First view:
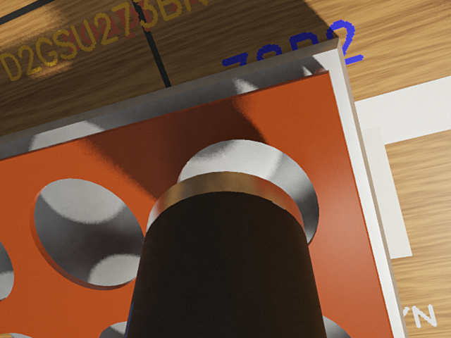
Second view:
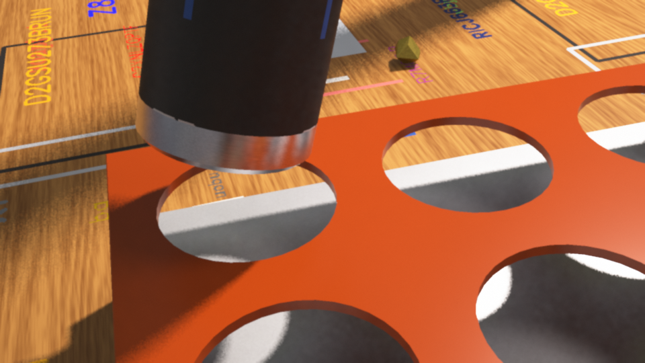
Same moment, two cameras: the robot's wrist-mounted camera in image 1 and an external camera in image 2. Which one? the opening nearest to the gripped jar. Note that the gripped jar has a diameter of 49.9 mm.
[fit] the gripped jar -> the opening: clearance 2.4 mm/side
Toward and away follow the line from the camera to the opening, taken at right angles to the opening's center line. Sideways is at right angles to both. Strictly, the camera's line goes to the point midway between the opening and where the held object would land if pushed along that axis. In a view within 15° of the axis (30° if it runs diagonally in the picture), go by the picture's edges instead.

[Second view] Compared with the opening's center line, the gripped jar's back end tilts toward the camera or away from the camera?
away

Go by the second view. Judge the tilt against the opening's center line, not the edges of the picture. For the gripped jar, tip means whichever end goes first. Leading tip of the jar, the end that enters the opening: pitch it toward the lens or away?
Away

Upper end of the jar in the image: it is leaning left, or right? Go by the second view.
right

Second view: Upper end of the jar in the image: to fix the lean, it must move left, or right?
left

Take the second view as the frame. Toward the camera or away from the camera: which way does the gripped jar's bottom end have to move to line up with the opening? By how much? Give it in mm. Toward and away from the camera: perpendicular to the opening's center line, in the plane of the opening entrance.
0.4 mm away

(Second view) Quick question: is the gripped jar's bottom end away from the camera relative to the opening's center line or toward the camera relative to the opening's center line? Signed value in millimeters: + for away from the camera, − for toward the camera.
-0.4
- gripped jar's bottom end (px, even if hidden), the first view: (225, 229)
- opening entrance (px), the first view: (244, 209)
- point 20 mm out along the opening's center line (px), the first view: (231, 237)
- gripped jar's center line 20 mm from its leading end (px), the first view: (225, 277)
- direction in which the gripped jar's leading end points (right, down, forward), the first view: [0.00, -0.58, 0.81]
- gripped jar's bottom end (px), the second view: (224, 141)
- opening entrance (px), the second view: (247, 201)
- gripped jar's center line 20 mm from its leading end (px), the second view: (235, 73)
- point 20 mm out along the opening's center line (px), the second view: (240, 146)
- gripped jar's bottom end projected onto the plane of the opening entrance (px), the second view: (232, 204)
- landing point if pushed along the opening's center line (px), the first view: (240, 198)

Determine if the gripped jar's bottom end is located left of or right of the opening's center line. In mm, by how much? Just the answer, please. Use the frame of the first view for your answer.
2.8 mm left

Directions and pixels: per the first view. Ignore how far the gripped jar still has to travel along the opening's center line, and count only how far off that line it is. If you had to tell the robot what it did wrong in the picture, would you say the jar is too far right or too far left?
I'd say it's too far left.

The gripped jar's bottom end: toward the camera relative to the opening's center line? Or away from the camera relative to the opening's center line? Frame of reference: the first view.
toward

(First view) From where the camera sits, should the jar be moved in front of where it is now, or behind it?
behind
